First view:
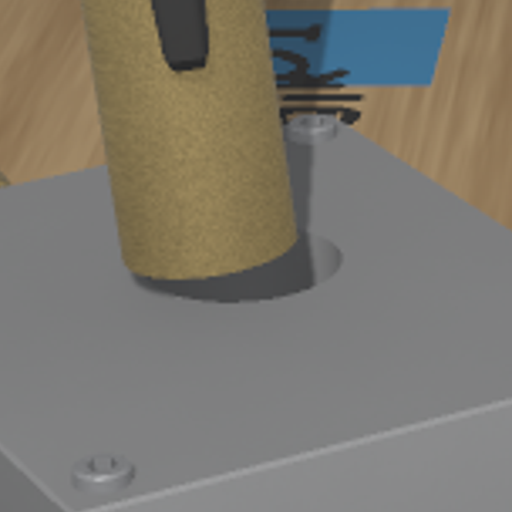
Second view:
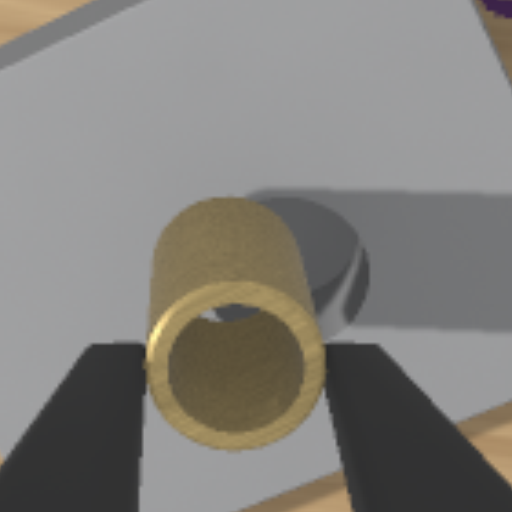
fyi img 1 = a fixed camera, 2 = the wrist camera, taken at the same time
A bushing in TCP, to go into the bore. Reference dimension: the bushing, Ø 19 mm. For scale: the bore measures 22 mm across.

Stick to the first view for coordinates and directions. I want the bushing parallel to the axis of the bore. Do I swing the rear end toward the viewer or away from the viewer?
toward

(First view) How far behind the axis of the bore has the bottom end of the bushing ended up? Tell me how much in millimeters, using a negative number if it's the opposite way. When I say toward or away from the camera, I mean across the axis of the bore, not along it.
-8

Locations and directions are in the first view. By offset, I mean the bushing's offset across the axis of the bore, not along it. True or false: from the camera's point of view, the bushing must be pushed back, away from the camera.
True

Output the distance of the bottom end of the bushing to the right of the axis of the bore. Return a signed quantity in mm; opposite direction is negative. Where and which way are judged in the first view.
-3

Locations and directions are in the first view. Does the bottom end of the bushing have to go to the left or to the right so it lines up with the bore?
right

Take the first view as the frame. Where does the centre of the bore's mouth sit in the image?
(243, 263)

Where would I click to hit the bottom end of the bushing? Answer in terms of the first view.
(210, 247)

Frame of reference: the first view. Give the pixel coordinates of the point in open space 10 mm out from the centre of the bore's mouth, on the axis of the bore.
(237, 178)

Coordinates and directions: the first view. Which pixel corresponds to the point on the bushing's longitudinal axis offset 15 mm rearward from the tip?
(189, 115)

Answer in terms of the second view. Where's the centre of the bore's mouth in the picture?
(285, 274)

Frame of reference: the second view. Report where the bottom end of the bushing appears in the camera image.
(226, 268)

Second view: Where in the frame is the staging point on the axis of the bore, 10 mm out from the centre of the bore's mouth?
(287, 308)

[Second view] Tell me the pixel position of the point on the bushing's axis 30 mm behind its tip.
(235, 364)

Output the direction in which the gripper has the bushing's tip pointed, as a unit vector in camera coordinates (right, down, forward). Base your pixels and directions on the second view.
[0.00, -0.19, 0.98]

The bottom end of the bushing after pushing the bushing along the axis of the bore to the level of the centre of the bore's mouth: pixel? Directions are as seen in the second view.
(227, 251)

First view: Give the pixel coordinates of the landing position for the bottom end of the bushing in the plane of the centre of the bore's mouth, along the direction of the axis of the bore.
(213, 291)

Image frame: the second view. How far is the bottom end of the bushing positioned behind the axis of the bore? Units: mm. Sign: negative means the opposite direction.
-3

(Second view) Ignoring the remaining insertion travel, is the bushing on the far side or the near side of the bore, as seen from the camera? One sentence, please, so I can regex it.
It is on the near side.
